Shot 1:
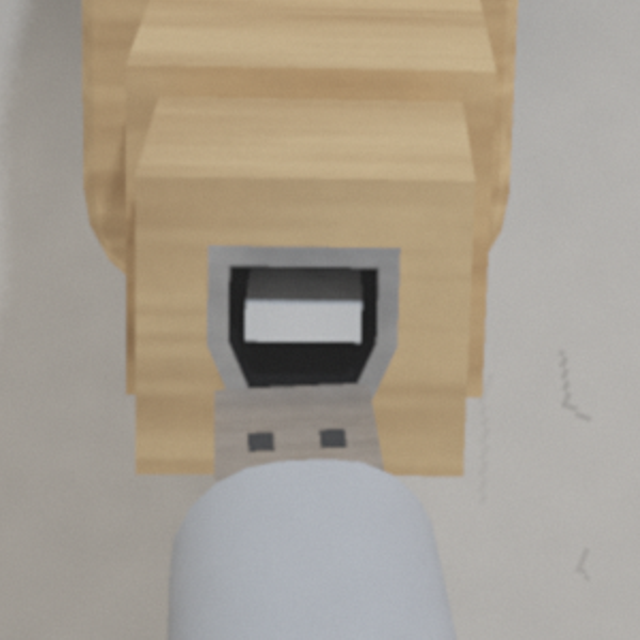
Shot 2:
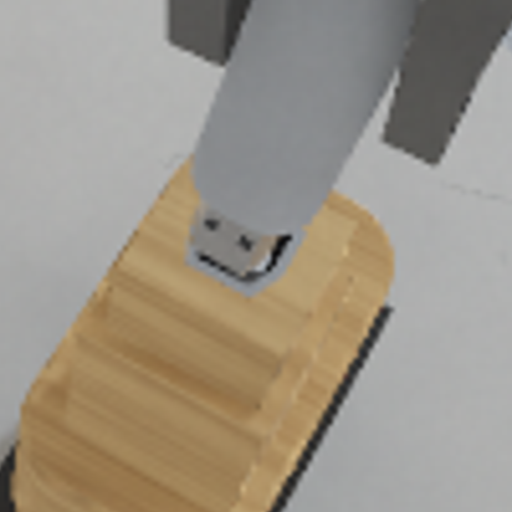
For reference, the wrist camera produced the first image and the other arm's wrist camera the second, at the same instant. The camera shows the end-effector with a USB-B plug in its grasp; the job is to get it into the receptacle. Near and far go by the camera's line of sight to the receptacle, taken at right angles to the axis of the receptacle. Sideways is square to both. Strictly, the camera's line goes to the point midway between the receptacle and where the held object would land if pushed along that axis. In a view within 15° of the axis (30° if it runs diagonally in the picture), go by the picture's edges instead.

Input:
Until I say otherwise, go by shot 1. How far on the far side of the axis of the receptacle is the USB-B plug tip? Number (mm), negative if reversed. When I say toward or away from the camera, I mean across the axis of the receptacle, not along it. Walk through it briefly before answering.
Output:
Shot 1: tip at (291, 448), receptacle at (302, 329)
Shot 2: tip at (232, 233), receptacle at (240, 244)
Let g be the gap along the axis, d the offset away from shot 1's camera, and s the offset to the right in shot 1
s ≈ -0.2 mm
In shot 1 it looks 6.1 mm out along the axis: 0.44 g + 0.9 d = 6.1
In shot 2 it looks 0.8 mm out along the axis: 0.53 g - 0.83 d - 0.2 s = 0.8
Solving: g = 6.8 mm, d = 3.4 mm
Answer: 3.4
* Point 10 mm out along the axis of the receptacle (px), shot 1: (297, 418)
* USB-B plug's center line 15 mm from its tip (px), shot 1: (307, 620)
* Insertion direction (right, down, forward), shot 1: [-0.05, -0.22, 0.98]
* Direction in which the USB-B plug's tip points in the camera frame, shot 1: [-0.13, -0.22, 0.97]
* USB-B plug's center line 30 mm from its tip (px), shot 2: (317, 54)
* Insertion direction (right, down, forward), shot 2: [-0.02, 0.49, 0.87]
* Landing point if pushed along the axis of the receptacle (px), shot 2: (221, 268)
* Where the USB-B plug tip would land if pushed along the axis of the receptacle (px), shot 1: (295, 386)
